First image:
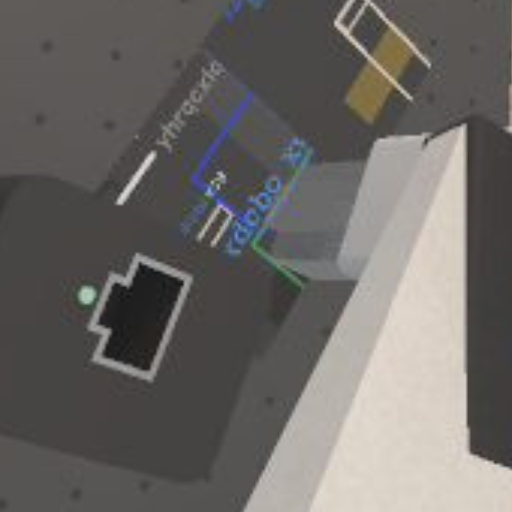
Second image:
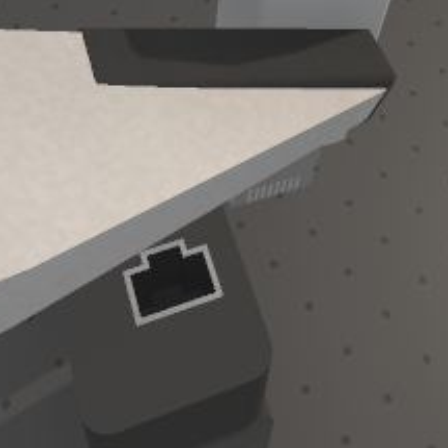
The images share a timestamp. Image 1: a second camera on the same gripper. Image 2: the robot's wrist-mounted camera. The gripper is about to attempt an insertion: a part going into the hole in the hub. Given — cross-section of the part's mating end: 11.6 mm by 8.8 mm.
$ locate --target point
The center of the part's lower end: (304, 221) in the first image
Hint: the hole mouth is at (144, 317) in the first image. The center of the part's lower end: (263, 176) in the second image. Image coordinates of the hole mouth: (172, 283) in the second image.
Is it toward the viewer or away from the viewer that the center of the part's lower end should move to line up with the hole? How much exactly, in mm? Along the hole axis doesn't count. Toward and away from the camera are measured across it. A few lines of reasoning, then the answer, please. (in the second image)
The second image: tip at (263, 176), hole at (172, 283)
The first image: tip at (304, 221), hole at (144, 317)
Let g be the gap along the axis, d the offset away from the second image's camera, and s the offset to the right in the second image
s ≈ 12.8 mm
In the second image it looks 12.9 mm out along the axis: 0.39 g + 0.92 d - 0.11 s = 12.9
In the first image it looks 15.4 mm out along the axis: 0.49 g - 0.74 d + 0.45 s = 15.4
Solving: g = 26.3 mm, d = 4.4 mm
Answer: 4.4 mm toward
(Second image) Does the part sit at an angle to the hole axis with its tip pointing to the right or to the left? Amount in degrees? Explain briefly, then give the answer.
Tip at (263, 176)
30 mm back along its center line: (291, 45)
If it were straight, that would be at (279, 43)
The difference has a component of 12.3 px to the right
At about 8.68 px/mm, that's 12.3 / 8.68 = 1.4 mm
Its back end leans asin(1.4 / 30) = 3° that way, so its tip points to the left
Answer: 3° left
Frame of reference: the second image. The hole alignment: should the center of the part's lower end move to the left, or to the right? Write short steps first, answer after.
Tip at (263, 176), hole at (172, 283)
Gap along the axis ≈ 26.3 mm
Pushed straight in, it lands at (253, 258)
Its miss has a component of 79.6 px to the right
Scale that way ≈ 6.23 px/mm
Offset = 79.6 / 6.23 = 12.8 mm
Answer: Left
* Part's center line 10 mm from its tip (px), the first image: (360, 220)
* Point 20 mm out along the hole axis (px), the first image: (230, 329)
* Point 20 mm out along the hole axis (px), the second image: (170, 224)
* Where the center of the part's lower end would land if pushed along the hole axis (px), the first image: (186, 218)
